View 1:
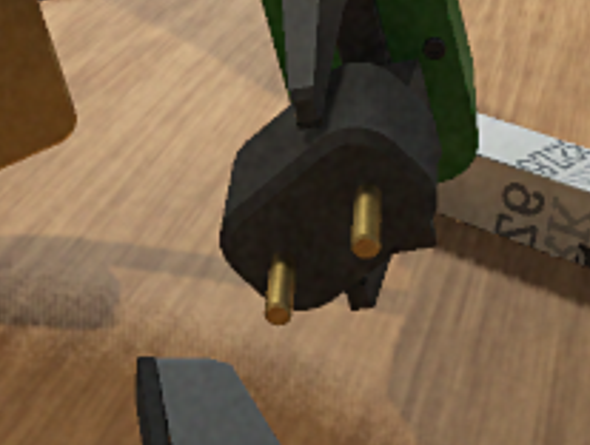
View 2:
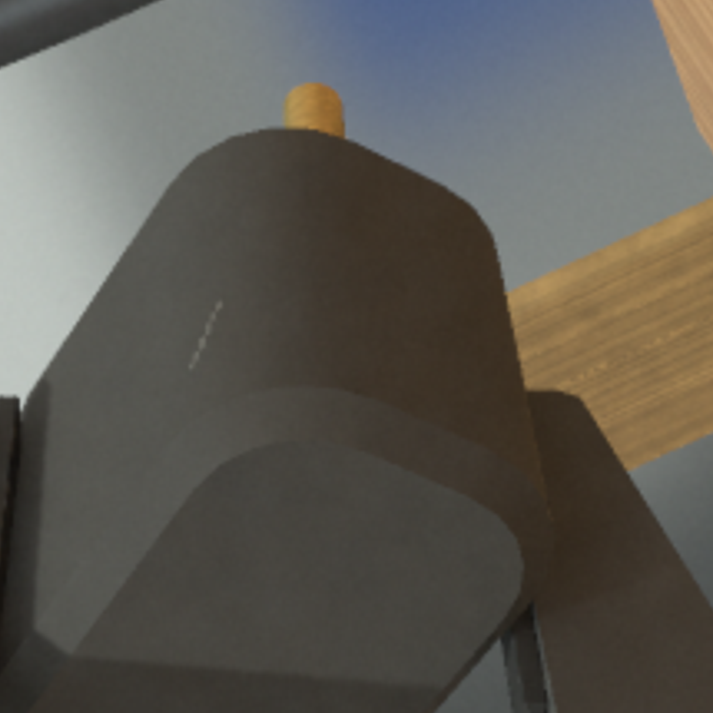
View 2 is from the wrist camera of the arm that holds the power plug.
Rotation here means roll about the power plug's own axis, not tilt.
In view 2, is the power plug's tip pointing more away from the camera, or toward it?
away
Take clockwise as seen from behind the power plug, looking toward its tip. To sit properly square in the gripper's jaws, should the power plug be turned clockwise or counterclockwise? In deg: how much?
counterclockwise, 30°
